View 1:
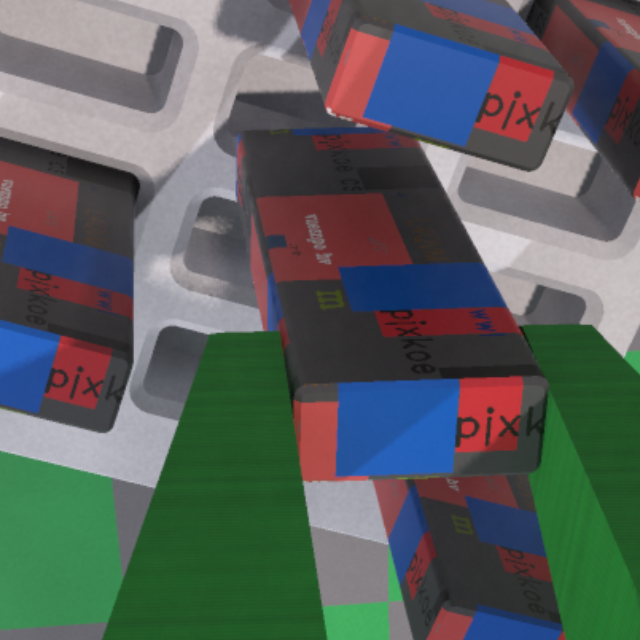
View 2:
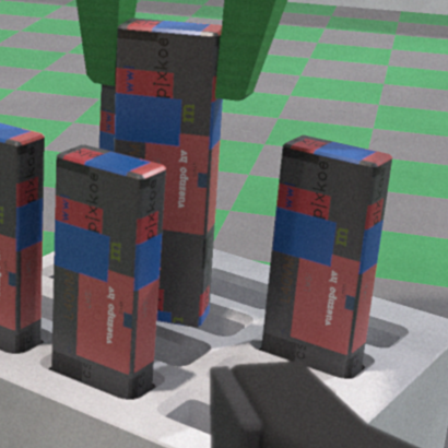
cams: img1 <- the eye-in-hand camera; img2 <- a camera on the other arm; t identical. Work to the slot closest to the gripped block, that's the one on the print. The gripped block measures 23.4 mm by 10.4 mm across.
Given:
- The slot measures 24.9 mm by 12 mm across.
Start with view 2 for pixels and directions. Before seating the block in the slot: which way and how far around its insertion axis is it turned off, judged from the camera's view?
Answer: counterclockwise 18°

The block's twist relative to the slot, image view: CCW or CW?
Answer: CCW

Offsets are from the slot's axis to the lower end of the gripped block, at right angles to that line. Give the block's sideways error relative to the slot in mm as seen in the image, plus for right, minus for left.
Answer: +1.7 mm

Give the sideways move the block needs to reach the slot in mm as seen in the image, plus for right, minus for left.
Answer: -1.7 mm

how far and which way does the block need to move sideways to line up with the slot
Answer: 1.7 mm left

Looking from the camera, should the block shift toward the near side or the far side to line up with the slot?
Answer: Near side

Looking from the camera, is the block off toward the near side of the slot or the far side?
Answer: Far side

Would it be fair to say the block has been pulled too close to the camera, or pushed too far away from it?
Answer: pushed
